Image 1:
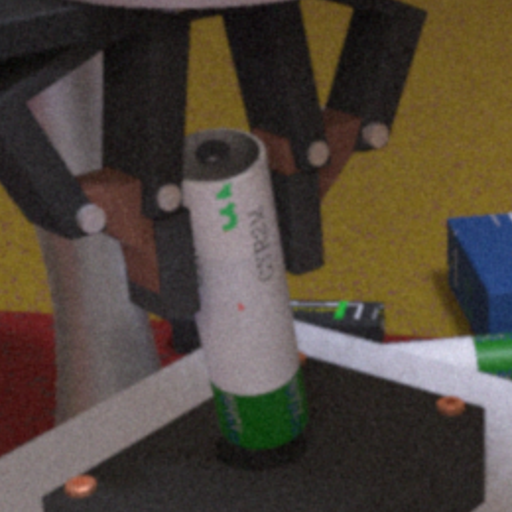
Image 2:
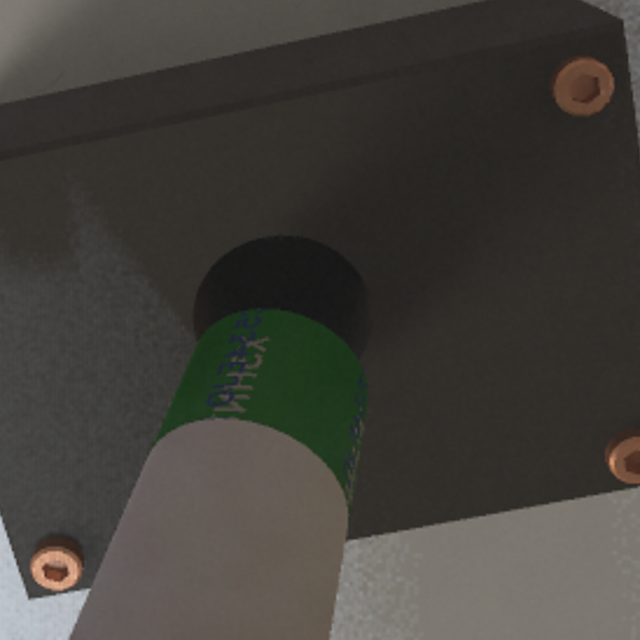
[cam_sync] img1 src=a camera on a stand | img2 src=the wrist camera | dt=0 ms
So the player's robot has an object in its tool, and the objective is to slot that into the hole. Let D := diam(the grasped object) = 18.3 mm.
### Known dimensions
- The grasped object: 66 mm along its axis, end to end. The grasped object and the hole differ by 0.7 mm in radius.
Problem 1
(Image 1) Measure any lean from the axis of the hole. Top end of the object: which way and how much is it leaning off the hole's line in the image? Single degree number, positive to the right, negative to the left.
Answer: -4°

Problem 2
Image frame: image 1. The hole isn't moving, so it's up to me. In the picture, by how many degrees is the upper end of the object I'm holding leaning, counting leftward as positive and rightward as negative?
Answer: 4°

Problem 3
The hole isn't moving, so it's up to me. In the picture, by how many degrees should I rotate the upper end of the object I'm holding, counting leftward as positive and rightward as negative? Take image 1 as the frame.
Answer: -4°

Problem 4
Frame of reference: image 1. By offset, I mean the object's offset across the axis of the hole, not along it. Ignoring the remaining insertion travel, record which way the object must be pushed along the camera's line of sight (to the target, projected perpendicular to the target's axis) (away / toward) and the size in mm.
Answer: Away, 2.4 mm

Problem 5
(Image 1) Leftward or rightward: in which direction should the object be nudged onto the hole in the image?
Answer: Leftward

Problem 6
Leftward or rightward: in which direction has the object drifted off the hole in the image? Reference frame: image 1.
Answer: Rightward

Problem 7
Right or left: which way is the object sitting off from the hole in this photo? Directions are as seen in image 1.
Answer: right

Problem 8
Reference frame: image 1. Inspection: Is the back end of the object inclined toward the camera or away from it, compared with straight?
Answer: The back end is inclined 15° toward the camera.
